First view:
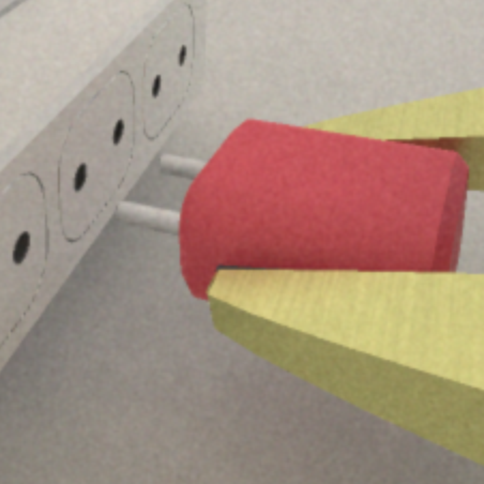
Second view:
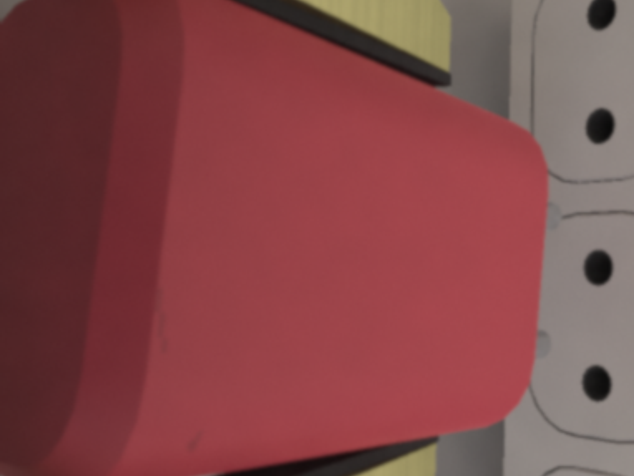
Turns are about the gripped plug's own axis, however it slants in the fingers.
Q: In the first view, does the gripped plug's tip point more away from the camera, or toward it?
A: away
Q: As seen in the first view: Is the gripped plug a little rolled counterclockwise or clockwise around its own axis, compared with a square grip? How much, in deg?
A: 0 deg
